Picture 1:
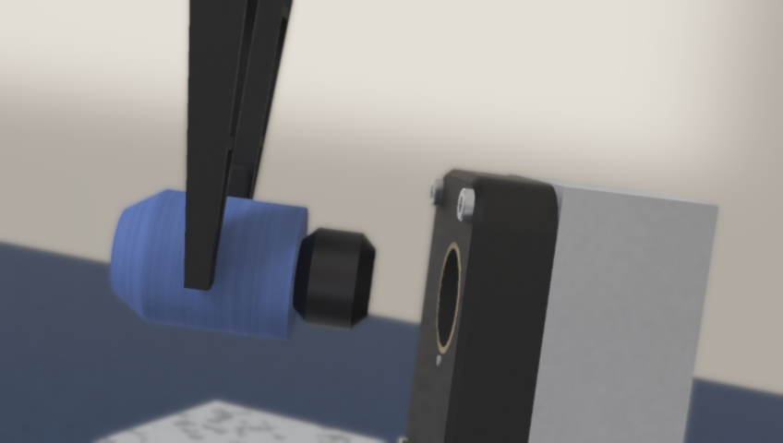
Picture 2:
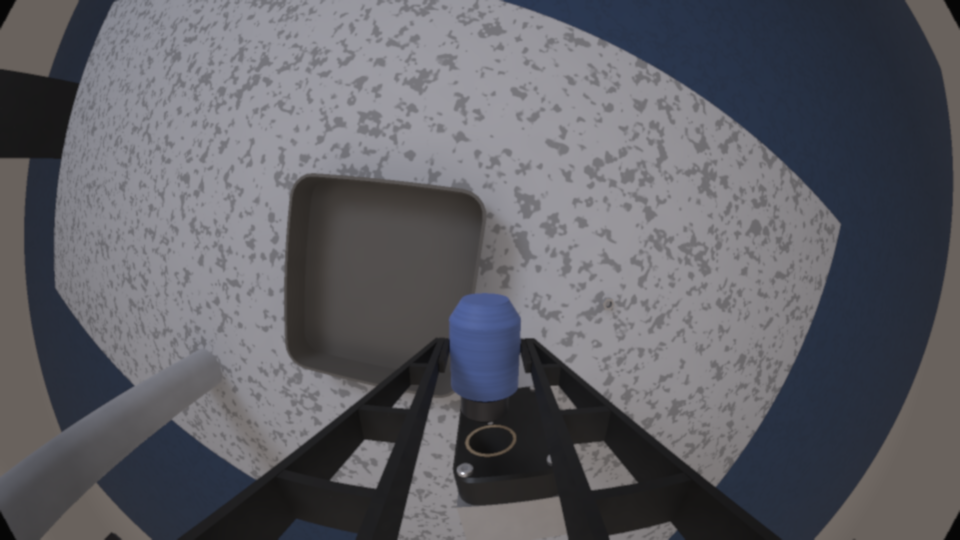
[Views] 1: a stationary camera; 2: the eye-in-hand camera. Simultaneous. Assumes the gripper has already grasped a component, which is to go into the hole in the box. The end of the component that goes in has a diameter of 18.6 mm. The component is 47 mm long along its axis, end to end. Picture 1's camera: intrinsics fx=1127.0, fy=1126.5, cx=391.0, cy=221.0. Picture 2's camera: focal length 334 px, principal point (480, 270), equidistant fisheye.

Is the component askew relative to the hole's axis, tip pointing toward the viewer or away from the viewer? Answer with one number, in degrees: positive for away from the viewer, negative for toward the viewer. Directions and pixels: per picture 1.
-8

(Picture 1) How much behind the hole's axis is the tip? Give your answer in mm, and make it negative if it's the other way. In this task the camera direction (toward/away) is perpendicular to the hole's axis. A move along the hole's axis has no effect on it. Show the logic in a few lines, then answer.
Picture 1: tip at (372, 283), hole at (448, 297)
Picture 2: tip at (484, 413), hole at (490, 440)
Let g be the gap along the axis, d the offset away from picture 1's camera, and s the offset downward in picture 1
s ≈ -1.1 mm
In picture 1 it looks 14.5 mm out along the axis: 0.98 g + 0.19 d = 14.5
In picture 2 it looks -0.8 mm across the axis (right is positive): 1.0 d - 0.05 s = -0.8
Solving: g = 15.0 mm, d = -0.9 mm
So: -0.9

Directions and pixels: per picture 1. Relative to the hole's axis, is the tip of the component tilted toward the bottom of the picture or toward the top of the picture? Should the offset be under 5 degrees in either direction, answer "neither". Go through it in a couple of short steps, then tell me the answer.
Tip at (372, 283)
30 mm back along its center line: (214, 262)
If it were straight, that would be at (211, 265)
The difference has a component of 3.5 px toward the top of the picture
At about 5.36 px/mm, that's 3.5 / 5.36 = 0.7 mm
Its rear end leans asin(0.7 / 30) = 1° that way, so its tip points toward the bottom of the picture
So: neither
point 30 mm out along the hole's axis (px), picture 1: (291, 280)
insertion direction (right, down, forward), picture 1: [0.98, 0.12, 0.13]
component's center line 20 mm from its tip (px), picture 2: (484, 369)
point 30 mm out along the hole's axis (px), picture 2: (481, 379)
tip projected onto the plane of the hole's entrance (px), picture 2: (489, 441)
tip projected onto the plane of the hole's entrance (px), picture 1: (449, 291)

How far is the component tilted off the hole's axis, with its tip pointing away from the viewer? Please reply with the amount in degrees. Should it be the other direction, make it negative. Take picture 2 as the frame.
1

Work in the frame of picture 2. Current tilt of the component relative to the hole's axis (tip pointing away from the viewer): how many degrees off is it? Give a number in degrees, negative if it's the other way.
1
